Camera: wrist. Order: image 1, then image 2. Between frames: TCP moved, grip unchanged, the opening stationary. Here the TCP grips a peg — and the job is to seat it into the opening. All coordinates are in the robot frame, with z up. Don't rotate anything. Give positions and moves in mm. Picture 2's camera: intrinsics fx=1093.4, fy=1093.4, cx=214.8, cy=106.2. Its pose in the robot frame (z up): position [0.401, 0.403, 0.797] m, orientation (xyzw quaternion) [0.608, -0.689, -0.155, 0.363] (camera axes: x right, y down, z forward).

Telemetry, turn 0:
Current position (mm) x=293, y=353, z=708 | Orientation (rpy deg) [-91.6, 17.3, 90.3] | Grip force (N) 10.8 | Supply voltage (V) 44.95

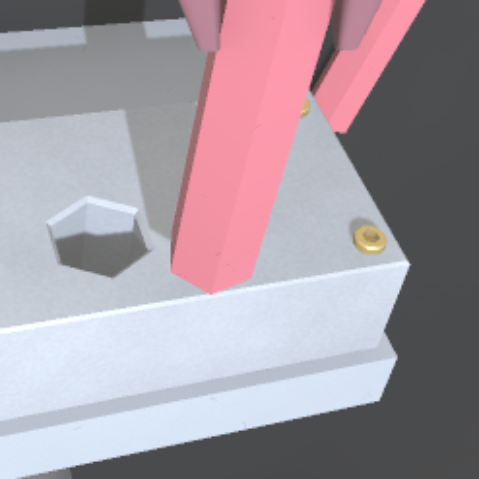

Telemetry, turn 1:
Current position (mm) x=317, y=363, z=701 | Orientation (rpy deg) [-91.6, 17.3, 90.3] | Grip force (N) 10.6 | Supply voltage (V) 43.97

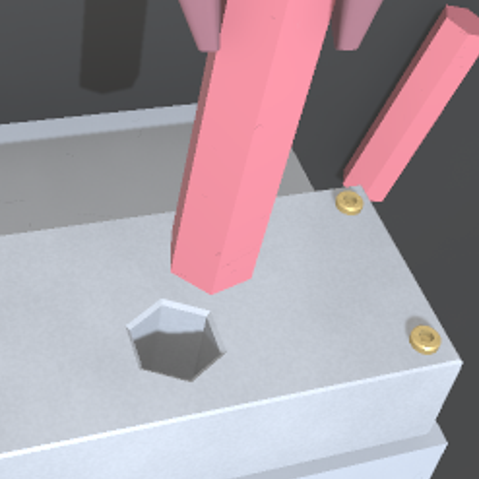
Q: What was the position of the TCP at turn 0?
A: x=293, y=353, z=708
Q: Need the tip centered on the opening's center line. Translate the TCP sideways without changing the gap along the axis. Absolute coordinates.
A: x=317, y=363, z=694
